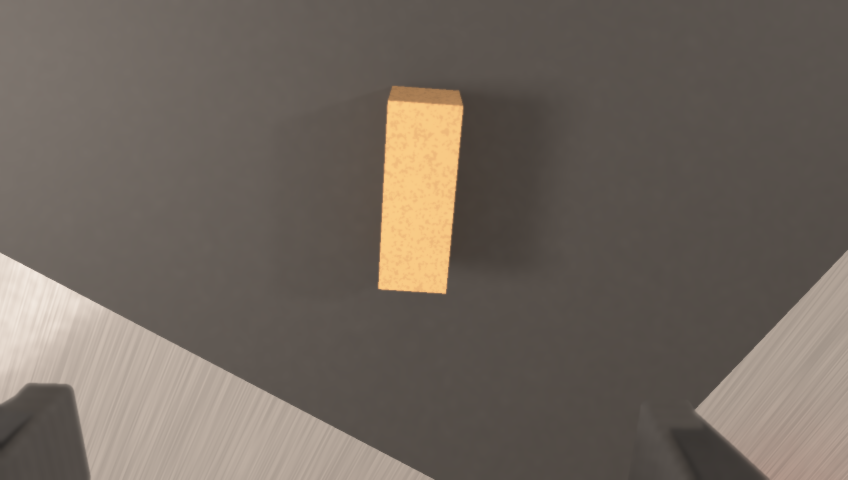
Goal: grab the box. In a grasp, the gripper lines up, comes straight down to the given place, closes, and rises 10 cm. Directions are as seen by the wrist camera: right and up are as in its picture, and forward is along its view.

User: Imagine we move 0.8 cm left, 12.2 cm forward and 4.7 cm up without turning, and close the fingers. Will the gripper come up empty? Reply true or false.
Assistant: true

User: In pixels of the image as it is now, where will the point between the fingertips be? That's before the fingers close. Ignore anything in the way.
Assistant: (369, 208)

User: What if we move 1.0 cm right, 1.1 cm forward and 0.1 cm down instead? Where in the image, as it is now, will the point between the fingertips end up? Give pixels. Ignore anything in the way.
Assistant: (414, 429)

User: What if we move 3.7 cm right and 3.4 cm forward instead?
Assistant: (534, 395)

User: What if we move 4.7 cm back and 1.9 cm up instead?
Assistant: (316, 394)

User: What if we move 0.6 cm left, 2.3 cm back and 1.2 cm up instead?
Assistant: (297, 407)
